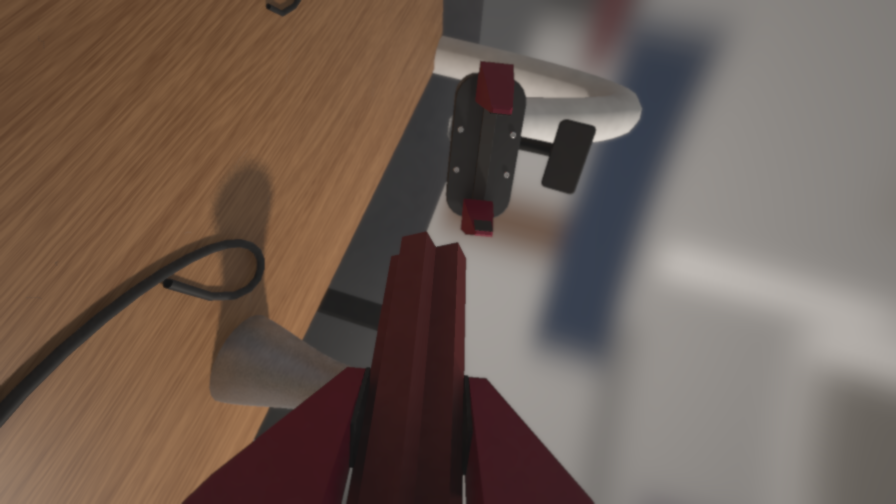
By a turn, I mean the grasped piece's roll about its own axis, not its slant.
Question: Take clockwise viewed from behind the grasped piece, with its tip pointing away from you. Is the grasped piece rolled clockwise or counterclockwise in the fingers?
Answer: Counterclockwise
